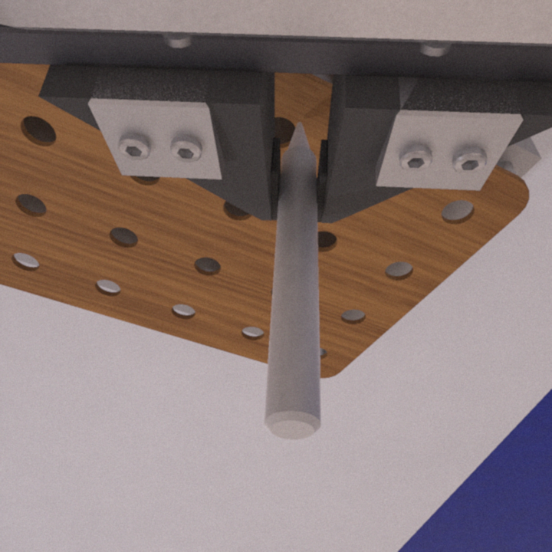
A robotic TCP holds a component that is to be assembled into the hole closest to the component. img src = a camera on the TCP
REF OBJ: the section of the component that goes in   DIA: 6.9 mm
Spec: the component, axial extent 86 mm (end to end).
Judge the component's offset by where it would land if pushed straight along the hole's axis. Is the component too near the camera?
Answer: Yes

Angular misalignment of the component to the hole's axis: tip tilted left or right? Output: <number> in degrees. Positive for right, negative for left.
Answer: -1

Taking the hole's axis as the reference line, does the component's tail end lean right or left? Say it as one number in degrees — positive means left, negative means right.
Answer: -1

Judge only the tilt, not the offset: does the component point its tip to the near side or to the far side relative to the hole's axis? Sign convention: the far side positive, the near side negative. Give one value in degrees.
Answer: 0

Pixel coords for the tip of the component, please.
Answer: x=299, y=124

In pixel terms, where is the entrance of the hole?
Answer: x=278, y=133

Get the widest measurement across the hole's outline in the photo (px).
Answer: 36 px

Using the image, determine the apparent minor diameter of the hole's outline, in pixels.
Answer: 31 px

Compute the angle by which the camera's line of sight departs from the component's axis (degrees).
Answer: 31 degrees

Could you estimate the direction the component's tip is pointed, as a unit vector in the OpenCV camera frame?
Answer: [0.05, -0.74, 0.67]

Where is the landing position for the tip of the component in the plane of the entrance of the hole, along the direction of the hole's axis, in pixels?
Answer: x=299, y=119

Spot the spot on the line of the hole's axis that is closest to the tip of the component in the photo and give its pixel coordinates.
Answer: x=278, y=137

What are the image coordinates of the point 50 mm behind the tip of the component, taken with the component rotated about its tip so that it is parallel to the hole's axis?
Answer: x=292, y=257

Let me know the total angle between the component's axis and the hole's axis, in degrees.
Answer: 1 degree
